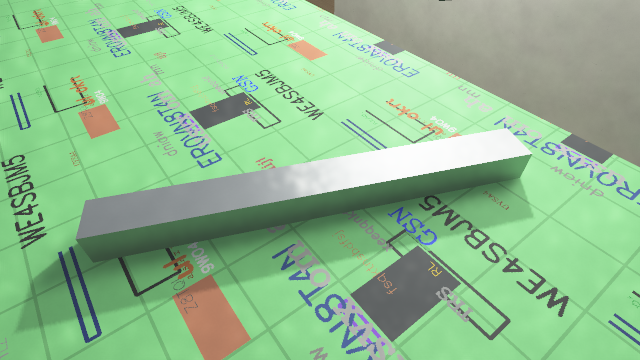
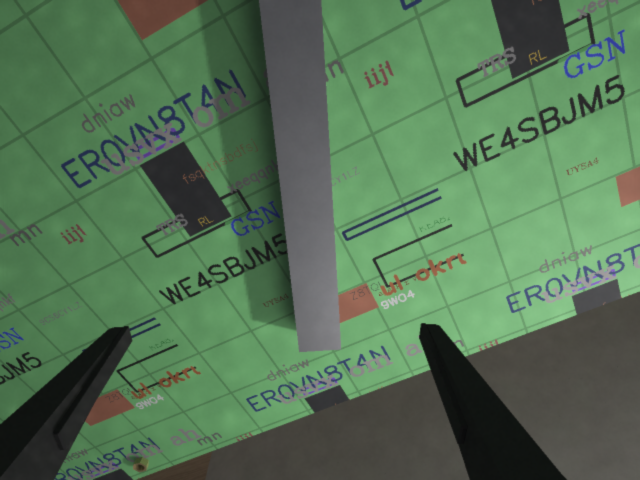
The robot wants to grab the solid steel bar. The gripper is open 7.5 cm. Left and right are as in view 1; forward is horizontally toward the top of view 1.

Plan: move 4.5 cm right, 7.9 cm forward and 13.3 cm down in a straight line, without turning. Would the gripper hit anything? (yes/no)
yes
